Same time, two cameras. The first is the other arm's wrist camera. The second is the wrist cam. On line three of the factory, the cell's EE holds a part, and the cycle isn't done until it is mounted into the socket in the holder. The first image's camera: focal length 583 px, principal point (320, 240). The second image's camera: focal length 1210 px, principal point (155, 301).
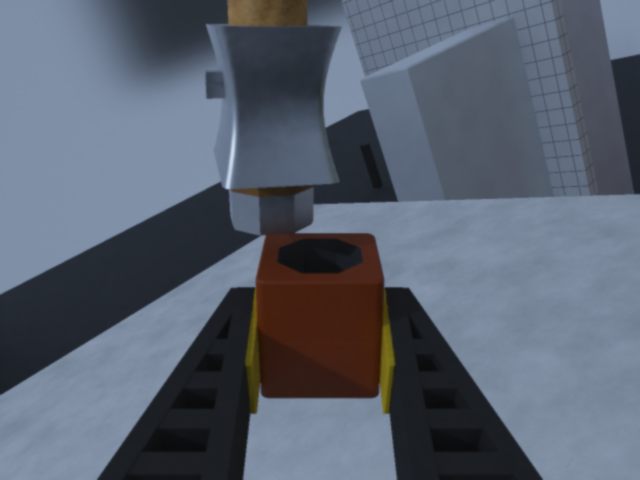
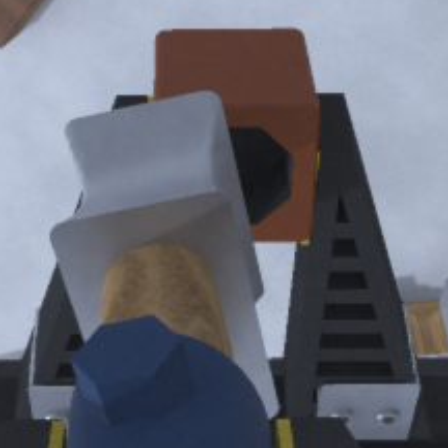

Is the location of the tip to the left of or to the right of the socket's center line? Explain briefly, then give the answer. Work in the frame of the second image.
Tip at (168, 171), socket at (235, 177)
Gap along the axis ≈ 5.0 mm
Pushed straight in, it lands at (168, 152)
Its miss has a component of 65.8 px to the left
Scale that way ≈ 7.39 px/mm
Offset = 65.8 / 7.39 = 8.9 mm
=> left
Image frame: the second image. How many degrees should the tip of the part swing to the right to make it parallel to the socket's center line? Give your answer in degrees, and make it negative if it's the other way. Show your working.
Tip at (168, 171)
50 mm back along its center line: (170, 418)
If it were straight, that would be at (168, 432)
The difference has a component of 3.4 px to the right
At about 10.22 px/mm, that's 3.4 / 10.22 = 0.3 mm
Its rear end leans asin(0.3 / 50) = 0° that way
=> 0
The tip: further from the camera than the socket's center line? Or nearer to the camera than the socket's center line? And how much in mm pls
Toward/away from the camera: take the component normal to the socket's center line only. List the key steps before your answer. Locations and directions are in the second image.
The second image: tip at (168, 171), socket at (235, 177)
The first image: tip at (271, 221), socket at (320, 254)
Let g be the gap along the axis, d the offset away from the second image's camera, and s the offset to the right in the second image
s ≈ -8.9 mm
In the second image it looks -1.6 mm out along the axis: 0.52 g + 0.85 d + 0.04 s = -1.6
In the first image it looks 6.2 mm out along the axis: 0.91 g - 0.41 d + 0.02 s = 6.2
Solving: g = 5.0 mm, d = -4.5 mm
=> nearer, 4.5 mm
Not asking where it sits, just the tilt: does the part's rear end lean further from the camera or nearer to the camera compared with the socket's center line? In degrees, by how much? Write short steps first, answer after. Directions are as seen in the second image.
If it were straight, the part would be seen about 31° from end-on
It's seen about 29° from end-on
Its rear end leans 31 - 29 = 2° nearer to the camera, so its tip points further from the camera
=> nearer, 2°
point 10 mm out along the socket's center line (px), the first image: (320, 203)
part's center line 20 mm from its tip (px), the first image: (268, 114)
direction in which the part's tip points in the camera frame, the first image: [-0.01, 0.93, 0.35]
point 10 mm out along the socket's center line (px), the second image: (238, 217)
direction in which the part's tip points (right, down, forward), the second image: [0.00, -0.57, 0.82]
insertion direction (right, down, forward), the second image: [0.01, -0.60, 0.80]
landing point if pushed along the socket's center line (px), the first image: (272, 246)
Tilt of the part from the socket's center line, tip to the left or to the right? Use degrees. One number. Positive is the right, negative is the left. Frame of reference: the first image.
0
